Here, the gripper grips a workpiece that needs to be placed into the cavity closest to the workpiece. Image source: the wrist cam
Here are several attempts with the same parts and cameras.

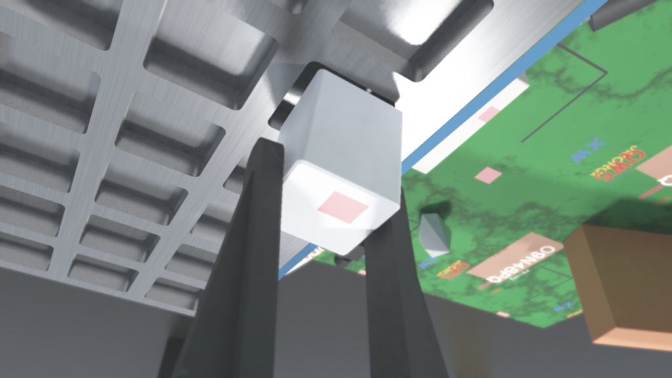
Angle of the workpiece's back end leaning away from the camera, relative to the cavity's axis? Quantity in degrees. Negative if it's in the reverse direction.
-2
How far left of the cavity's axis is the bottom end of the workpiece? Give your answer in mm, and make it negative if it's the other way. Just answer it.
-2.3
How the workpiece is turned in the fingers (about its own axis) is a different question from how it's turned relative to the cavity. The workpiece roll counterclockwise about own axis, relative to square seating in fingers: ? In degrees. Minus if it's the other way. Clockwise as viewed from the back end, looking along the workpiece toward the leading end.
0
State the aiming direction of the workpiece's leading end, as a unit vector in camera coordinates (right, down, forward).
[0.12, -0.75, 0.65]

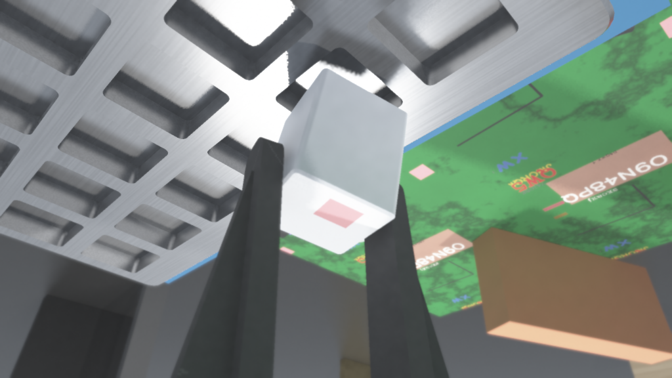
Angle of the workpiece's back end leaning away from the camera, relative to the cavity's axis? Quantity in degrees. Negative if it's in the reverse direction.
+1
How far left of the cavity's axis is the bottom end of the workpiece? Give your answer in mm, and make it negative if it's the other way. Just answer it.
-1.3
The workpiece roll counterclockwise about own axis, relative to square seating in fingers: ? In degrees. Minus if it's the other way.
0
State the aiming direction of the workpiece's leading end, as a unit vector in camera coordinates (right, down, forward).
[0.18, -0.80, 0.57]

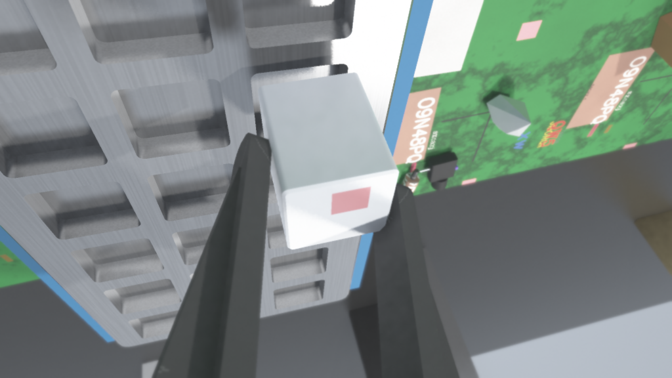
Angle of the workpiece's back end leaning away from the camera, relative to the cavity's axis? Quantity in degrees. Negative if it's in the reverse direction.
0
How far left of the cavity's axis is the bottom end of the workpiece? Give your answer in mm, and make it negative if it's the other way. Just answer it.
-1.3
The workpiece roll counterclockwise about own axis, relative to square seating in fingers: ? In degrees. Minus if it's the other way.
+28
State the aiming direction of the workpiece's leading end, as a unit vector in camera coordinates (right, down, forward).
[-0.25, -0.80, 0.55]
